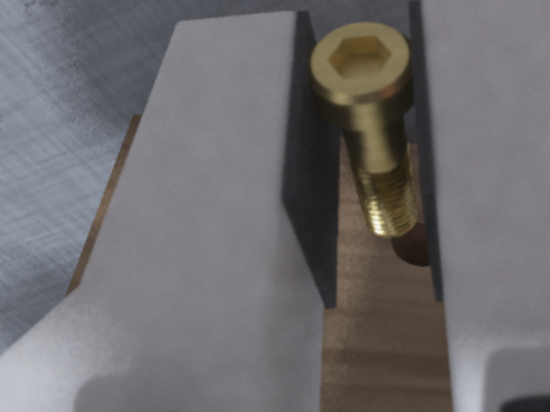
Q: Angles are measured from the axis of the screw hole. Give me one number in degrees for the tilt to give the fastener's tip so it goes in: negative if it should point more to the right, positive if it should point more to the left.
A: +13°
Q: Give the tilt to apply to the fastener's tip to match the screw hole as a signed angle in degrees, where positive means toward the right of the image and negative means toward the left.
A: -13°
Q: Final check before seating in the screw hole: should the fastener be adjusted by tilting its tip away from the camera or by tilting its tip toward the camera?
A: It should be adjusted by tilting its tip 14° toward the camera.
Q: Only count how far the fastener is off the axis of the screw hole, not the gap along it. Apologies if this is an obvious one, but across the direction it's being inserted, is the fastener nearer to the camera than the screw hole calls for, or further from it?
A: nearer
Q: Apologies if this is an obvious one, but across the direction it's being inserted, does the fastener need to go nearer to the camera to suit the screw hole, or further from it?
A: further
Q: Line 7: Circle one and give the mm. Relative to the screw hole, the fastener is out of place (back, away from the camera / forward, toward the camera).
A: Forward, toward the camera, 8.7 mm
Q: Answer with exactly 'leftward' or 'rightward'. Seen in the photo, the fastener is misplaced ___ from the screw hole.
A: leftward
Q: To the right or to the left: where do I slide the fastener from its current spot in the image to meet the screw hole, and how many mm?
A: To the right, 3.4 mm
